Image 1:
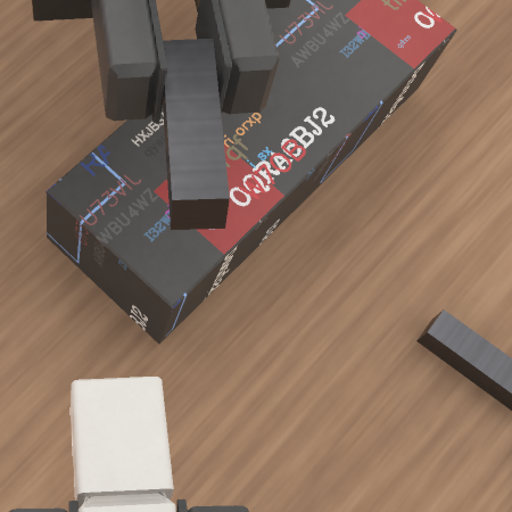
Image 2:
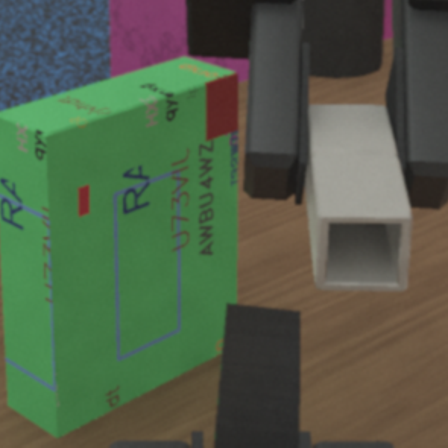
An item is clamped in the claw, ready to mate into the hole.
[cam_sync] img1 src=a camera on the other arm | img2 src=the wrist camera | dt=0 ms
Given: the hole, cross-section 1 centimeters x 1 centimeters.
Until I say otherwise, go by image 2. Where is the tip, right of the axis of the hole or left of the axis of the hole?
left
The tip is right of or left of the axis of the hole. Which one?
left
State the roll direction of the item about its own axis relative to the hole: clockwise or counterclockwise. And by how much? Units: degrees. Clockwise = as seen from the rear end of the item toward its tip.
4° clockwise
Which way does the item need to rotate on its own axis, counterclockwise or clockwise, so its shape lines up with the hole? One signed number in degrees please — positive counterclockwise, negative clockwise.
4
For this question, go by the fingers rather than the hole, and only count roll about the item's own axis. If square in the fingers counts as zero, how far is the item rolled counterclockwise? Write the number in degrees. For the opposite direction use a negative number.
-4
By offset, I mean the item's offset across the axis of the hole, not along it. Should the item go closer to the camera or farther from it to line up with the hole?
Farther
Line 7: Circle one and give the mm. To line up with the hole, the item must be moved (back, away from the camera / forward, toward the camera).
Back, away from the camera, 8.1 mm
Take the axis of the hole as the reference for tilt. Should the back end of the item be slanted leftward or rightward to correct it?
It should be slanted rightward.
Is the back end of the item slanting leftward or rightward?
It slants leftward.
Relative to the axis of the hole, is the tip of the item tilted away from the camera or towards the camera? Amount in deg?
0°
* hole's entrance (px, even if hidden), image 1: [114, 394]
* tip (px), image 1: [199, 214]
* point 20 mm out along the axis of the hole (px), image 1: [104, 275]
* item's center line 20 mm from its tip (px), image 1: [191, 114]
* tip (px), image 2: [260, 336]
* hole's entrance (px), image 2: [363, 254]
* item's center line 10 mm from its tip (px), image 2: [257, 392]
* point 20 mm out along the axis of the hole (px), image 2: [378, 345]
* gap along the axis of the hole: 26.7 mm
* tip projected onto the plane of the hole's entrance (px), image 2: [255, 214]
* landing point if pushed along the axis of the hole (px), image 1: [222, 372]
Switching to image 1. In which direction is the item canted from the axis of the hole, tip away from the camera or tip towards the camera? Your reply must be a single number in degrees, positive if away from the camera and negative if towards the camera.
-1
